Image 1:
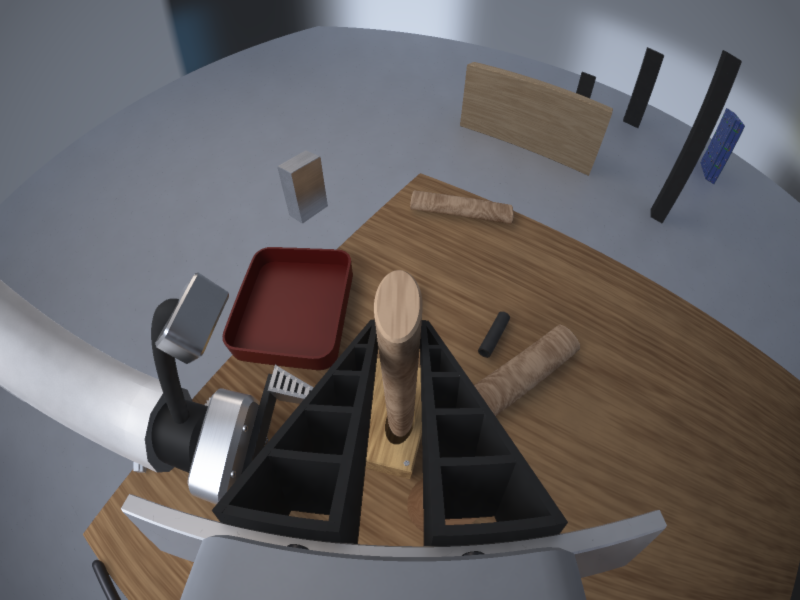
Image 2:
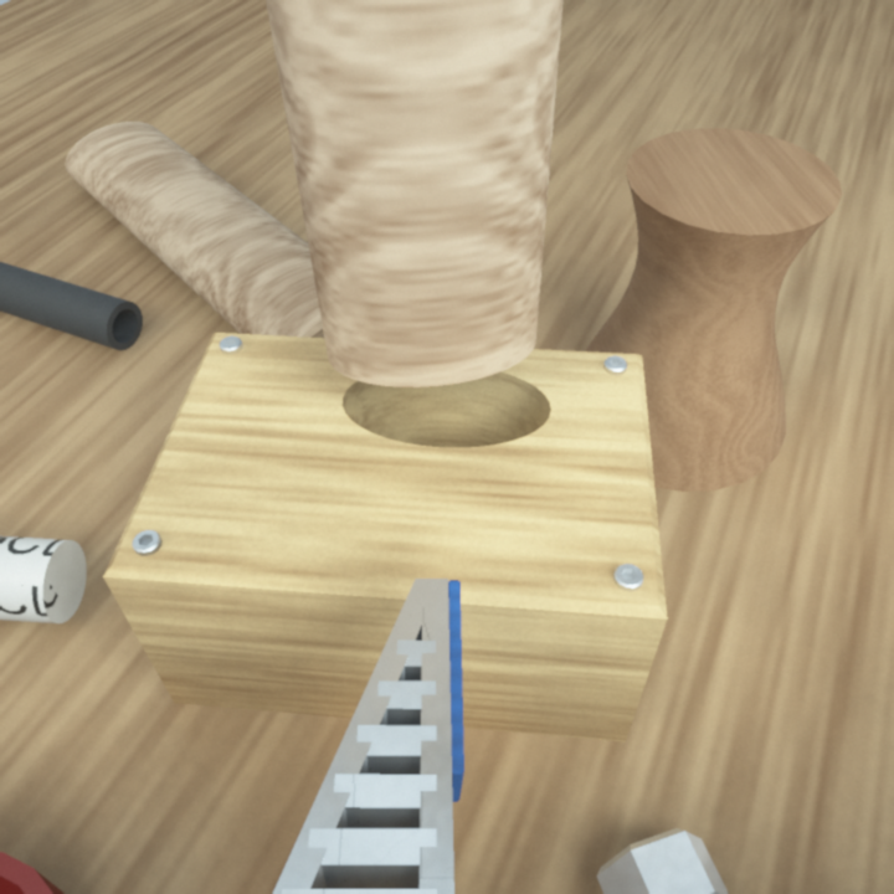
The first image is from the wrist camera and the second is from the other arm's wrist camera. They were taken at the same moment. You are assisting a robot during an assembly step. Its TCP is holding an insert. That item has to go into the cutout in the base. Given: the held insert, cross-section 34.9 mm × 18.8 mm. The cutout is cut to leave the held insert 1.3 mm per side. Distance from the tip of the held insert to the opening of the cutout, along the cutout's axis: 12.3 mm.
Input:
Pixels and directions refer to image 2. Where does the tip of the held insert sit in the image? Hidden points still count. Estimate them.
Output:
(432,352)
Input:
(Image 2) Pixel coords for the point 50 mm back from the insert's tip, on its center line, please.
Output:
(419,47)
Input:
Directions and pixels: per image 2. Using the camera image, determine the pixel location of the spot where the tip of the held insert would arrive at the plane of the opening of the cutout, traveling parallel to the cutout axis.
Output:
(434,404)
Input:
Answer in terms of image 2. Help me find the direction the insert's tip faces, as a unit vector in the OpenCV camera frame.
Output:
[0.02, 0.66, 0.75]
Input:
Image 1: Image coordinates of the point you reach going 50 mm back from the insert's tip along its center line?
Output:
(400,387)
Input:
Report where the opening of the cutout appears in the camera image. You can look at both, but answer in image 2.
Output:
(445,403)
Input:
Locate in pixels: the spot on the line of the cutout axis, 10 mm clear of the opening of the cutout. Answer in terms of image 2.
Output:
(444,361)
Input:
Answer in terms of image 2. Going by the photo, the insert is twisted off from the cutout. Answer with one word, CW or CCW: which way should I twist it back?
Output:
CW
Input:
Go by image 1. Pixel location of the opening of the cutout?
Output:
(400,421)
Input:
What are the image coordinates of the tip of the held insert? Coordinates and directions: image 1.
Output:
(400,413)
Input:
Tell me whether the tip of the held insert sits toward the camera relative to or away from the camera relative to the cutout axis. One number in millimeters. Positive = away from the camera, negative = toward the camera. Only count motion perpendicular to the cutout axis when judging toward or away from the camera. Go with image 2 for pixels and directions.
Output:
-0.1
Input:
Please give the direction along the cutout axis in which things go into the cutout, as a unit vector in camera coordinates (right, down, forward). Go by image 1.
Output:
[-0.01, 0.60, 0.80]
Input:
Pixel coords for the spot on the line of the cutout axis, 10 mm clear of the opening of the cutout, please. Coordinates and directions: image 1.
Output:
(400,417)
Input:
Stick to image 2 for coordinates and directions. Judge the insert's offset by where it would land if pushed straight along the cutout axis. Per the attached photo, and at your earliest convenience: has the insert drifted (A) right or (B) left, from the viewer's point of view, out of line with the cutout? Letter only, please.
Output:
B
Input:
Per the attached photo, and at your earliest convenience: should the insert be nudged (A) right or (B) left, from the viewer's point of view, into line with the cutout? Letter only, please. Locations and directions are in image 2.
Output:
A
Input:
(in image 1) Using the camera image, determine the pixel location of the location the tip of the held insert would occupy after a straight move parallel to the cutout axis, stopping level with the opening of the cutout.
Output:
(400,418)
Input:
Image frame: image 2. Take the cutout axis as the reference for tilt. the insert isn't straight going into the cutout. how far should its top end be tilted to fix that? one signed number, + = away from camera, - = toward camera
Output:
+1.6°
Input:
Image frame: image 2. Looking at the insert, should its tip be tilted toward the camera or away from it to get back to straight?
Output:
toward
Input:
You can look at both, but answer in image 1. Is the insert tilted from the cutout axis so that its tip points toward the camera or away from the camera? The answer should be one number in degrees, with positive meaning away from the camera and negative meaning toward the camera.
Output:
-0.4
